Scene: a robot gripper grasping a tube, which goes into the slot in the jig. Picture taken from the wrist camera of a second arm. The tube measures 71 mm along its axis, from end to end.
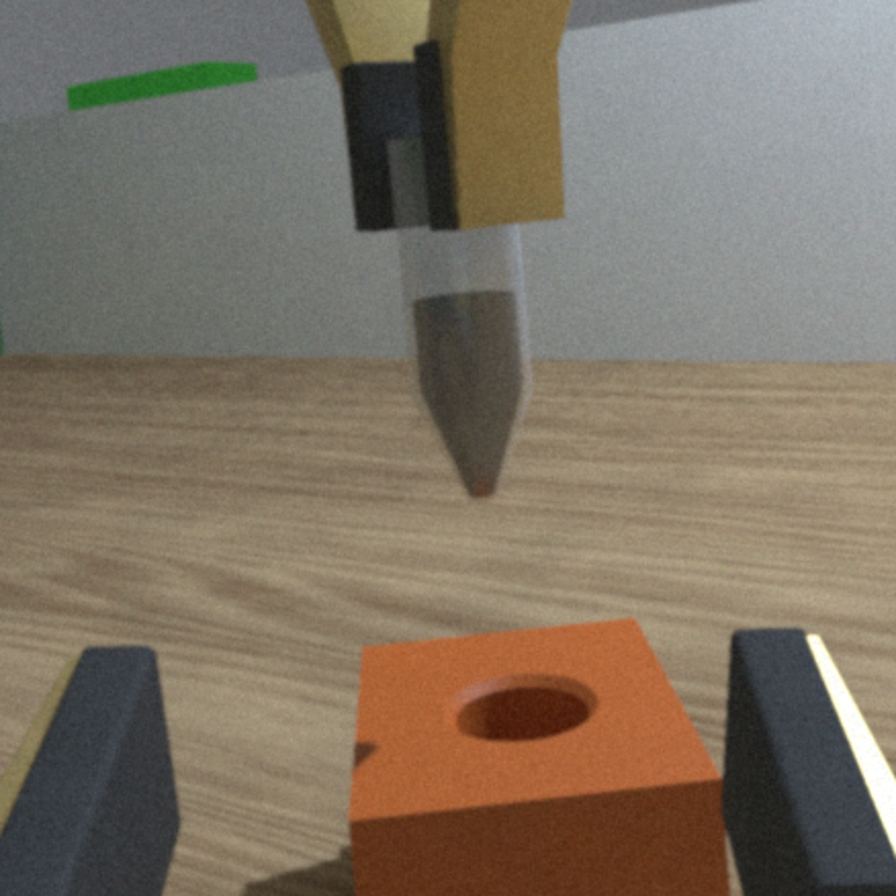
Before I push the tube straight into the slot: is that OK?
No. Move the tube 4.0 mm right. Then push it straight in.
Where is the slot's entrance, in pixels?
[521, 705]
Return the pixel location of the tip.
[482, 498]
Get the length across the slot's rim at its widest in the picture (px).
134
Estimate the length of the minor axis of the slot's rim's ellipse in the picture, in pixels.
58
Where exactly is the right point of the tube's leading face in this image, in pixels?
[496, 496]
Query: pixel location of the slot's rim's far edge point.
[518, 678]
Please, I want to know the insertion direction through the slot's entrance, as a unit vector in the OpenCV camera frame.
[0.09, 0.99, 0.08]
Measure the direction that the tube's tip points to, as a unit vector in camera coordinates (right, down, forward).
[0.09, 0.99, 0.08]
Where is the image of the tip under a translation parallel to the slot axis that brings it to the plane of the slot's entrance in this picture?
[501, 707]
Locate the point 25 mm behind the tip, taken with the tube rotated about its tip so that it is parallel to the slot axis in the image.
[470, 373]
